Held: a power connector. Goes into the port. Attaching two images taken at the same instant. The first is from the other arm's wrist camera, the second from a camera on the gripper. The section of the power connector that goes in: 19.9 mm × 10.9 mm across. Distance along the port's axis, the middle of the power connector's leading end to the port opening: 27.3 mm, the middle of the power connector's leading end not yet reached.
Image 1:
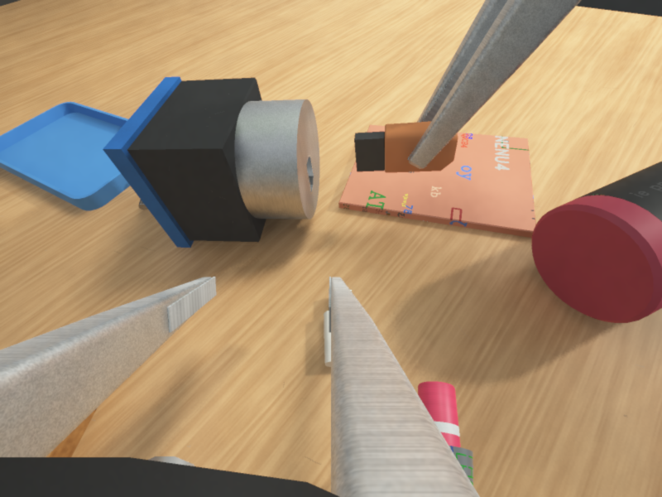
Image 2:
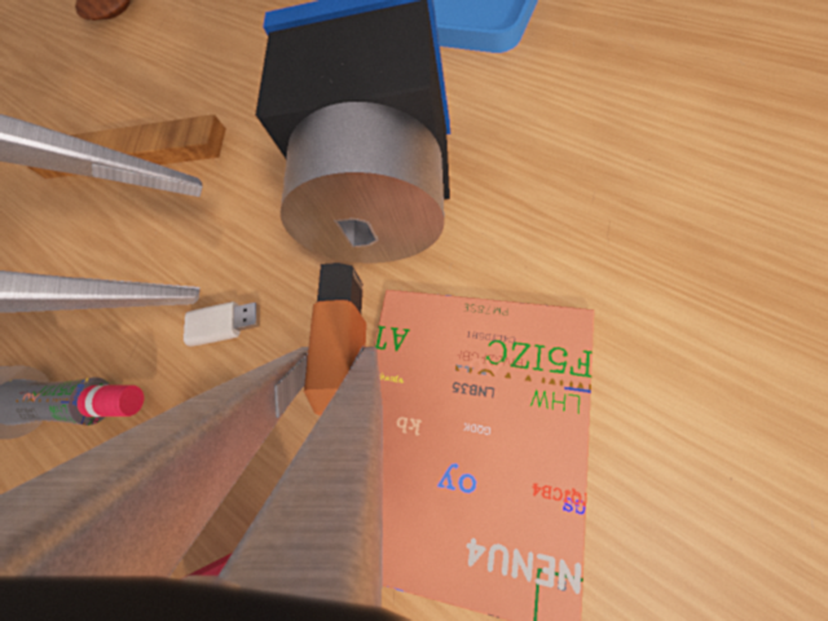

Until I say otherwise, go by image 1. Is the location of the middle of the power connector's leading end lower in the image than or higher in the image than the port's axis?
higher

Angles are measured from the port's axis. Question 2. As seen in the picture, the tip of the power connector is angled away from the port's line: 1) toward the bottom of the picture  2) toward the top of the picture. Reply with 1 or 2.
1

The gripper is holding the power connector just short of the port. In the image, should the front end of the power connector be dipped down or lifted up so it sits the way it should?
up

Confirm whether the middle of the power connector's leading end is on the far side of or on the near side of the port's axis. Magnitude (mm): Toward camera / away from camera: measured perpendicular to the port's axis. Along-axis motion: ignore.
near side, 9 mm

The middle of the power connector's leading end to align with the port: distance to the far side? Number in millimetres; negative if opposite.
9
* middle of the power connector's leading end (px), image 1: [356, 150]
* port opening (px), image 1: [310, 172]
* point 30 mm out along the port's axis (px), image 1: [361, 172]
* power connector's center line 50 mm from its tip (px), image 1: [452, 146]
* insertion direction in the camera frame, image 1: [-0.99, -0.03, 0.13]
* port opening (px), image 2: [358, 232]
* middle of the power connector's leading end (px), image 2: [344, 275]
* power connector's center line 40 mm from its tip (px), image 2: [336, 381]
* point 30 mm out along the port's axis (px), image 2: [356, 297]
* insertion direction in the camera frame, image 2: [-0.01, -0.93, 0.36]
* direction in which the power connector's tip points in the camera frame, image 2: [0.00, -0.92, 0.40]
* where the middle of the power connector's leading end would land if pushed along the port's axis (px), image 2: [347, 213]
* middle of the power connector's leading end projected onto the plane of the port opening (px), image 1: [306, 151]

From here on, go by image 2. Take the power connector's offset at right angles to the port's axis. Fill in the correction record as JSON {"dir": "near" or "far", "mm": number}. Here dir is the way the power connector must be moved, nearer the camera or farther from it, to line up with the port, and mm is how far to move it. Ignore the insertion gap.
{"dir": "far", "mm": 14}

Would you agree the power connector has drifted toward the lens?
Yes
